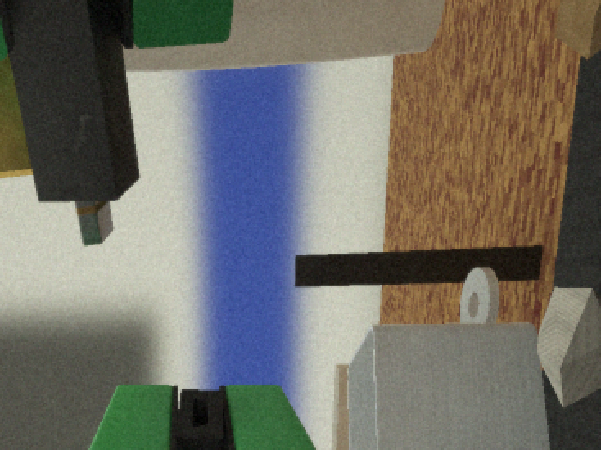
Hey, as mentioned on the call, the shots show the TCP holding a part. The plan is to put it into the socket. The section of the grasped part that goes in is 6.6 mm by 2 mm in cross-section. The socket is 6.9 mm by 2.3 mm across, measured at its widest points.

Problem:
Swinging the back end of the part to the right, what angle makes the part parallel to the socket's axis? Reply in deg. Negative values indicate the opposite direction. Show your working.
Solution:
Leading end at (100, 236)
10 mm back along its center line: (84, 141)
If it were straight, that would be at (89, 140)
The difference has a component of 5.1 px to the left
At about 9.72 px/mm, that's 5.1 / 9.72 = 0.5 mm
Its back end leans asin(0.5 / 10) = 3° that way, so its leading end points to the right
Answer: 3
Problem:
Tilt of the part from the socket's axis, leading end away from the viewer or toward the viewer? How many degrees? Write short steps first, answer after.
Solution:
If it were straight, the part would be seen about 71° from end-on
It's seen about 72° from end-on
Its back end leans 72 - 71 = 1° away from the viewer, so its leading end points toward the viewer
Answer: 1 degree toward
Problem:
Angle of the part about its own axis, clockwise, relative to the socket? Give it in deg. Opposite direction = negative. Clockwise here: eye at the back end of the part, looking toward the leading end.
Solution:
6
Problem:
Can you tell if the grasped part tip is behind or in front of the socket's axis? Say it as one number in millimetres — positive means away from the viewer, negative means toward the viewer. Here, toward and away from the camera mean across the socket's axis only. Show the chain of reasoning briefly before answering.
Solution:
Leading end at (100, 236), socket at (200, 412)
Gap along the axis ≈ 25.9 mm
Pushed straight in, it lands at (119, 410)
Its miss has a component of 6.0 px away from the viewer
Scale that way ≈ 4.27 px/mm
Offset = 6.0 / 4.27 = 1.4 mm
Answer: 1.4
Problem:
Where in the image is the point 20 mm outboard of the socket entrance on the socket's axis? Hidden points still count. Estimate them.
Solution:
(202, 285)
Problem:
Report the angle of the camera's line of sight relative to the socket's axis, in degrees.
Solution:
51
